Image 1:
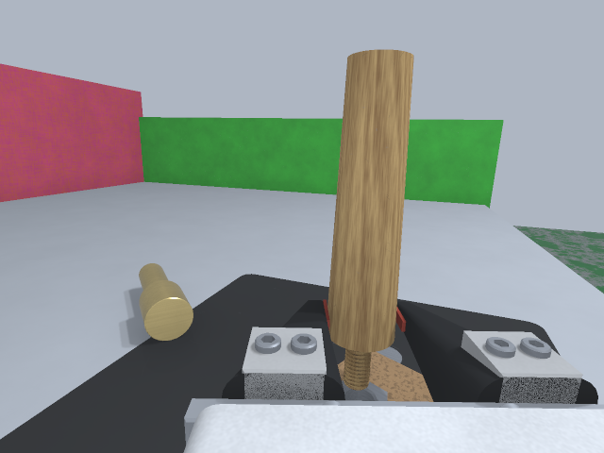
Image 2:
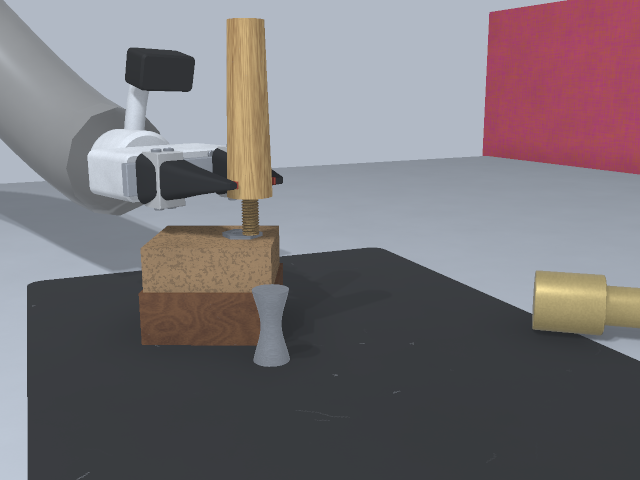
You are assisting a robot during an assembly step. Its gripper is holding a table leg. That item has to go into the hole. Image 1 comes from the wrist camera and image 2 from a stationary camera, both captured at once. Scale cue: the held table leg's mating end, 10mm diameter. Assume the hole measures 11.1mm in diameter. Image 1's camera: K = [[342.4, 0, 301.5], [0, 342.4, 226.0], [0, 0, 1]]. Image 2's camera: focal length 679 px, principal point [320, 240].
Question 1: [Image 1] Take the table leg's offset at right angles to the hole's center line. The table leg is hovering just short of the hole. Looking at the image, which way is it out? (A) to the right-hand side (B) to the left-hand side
B
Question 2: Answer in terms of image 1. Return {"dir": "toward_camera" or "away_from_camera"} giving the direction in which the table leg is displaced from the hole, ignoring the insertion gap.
{"dir": "away_from_camera"}
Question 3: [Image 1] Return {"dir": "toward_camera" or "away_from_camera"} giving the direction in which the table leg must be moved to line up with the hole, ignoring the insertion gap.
{"dir": "toward_camera"}
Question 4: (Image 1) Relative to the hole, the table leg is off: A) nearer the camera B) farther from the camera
B
